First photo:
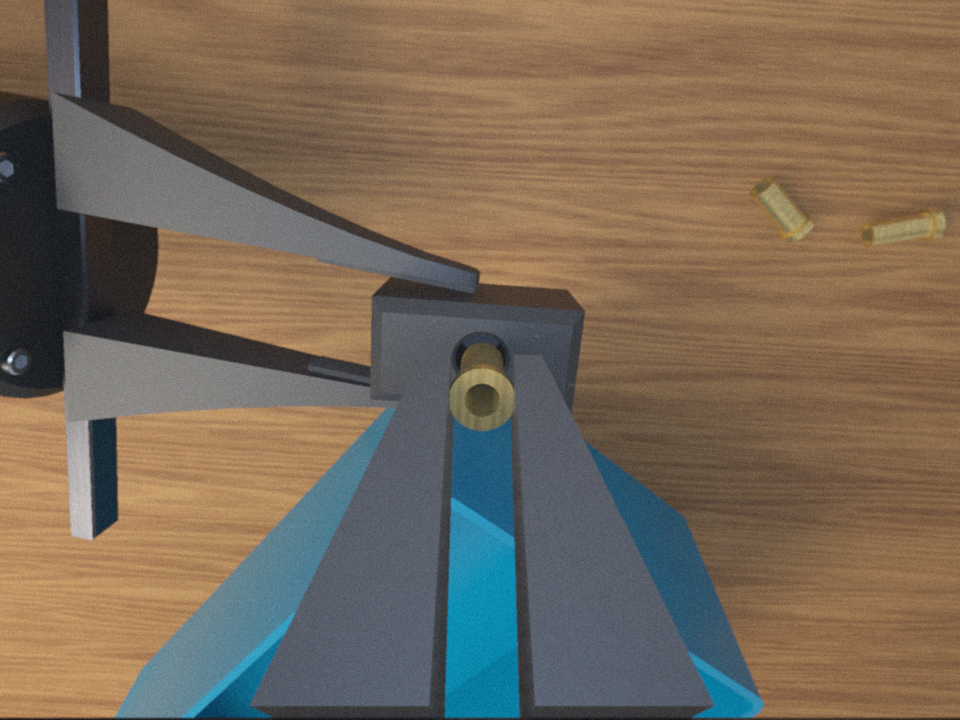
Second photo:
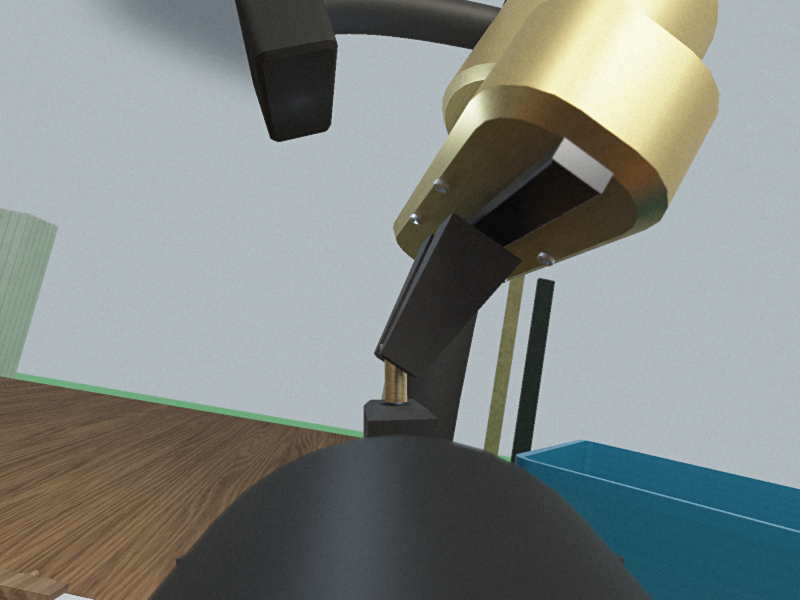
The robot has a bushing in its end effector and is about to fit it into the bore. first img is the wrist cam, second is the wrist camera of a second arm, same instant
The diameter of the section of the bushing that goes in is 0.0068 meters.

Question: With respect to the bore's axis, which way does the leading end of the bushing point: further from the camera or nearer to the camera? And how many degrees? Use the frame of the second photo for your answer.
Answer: 0 degrees

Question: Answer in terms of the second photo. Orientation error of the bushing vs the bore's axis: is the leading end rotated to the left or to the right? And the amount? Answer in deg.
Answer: 0 degrees

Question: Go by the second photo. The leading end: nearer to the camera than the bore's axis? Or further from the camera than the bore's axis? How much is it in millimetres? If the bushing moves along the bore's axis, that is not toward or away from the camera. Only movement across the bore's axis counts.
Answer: 0.3 mm further

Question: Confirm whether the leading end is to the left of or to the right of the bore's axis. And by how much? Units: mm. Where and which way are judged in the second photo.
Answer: 0.2 mm right
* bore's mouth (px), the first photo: (480, 359)
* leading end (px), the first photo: (482, 362)
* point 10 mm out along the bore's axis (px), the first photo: (480, 379)
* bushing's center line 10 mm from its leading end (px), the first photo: (482, 382)
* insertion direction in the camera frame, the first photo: [0.00, -0.30, 0.95]
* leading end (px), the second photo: (396, 401)
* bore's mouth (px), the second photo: (395, 403)
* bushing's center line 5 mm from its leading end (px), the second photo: (395, 384)
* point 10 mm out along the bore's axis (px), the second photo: (394, 370)
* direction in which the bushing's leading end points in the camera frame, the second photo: [0.01, 0.99, -0.11]
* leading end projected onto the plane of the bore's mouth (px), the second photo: (396, 403)
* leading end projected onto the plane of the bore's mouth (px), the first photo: (482, 361)
